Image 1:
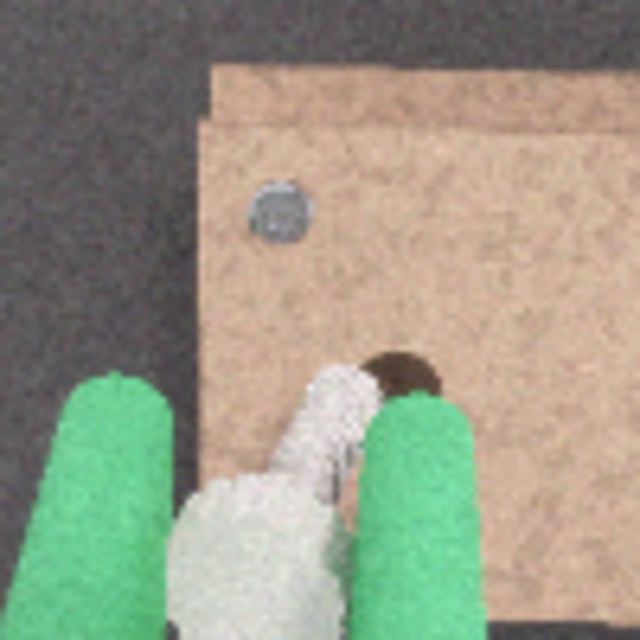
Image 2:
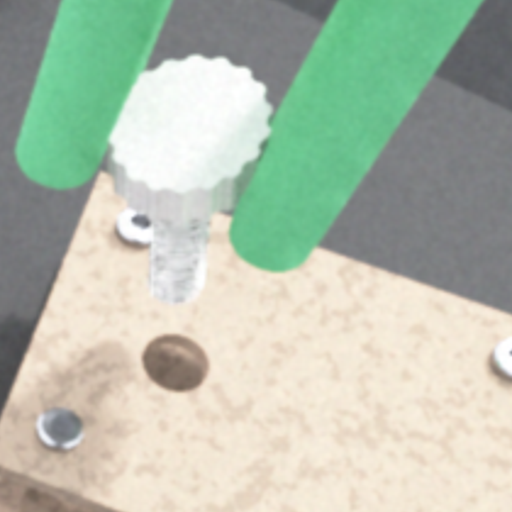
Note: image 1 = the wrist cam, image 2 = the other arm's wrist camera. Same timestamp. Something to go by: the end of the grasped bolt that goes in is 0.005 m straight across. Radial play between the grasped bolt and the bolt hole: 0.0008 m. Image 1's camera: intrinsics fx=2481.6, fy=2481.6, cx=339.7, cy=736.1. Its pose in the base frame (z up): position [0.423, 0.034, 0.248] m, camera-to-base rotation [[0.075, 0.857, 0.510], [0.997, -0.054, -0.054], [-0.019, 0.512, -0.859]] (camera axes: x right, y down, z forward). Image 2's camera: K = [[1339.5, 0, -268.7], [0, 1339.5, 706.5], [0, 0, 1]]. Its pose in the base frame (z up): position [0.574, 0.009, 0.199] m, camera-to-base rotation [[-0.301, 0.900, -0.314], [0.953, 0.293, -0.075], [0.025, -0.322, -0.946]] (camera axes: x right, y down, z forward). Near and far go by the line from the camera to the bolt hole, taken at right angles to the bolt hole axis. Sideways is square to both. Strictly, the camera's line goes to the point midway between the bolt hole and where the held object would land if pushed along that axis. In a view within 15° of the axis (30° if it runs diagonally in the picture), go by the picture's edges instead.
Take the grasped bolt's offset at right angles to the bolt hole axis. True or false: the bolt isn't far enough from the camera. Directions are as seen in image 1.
True
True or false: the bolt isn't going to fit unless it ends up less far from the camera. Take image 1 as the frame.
False
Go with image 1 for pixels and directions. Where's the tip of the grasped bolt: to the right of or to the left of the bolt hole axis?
Left
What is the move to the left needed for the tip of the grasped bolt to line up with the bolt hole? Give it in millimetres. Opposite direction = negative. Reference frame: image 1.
-3
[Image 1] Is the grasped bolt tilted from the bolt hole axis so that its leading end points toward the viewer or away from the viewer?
Toward
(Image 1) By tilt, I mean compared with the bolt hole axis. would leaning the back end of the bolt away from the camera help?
no
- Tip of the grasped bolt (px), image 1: [346, 395]
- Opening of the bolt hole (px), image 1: [395, 395]
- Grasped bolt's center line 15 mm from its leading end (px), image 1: [283, 524]
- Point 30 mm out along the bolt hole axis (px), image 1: [396, 596]
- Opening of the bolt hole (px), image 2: [175, 362]
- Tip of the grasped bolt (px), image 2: [175, 282]
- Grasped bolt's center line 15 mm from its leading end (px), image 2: [183, 183]
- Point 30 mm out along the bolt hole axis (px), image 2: [310, 137]
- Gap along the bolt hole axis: 7 mm
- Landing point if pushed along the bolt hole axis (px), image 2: [151, 327]
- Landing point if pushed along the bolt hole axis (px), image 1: [348, 355]
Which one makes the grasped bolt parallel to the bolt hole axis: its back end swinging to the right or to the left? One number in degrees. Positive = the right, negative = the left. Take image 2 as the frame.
12
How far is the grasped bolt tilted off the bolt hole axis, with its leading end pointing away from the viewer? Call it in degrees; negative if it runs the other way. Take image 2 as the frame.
12
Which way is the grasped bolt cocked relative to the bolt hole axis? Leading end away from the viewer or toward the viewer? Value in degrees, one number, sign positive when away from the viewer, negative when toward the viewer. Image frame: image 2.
12
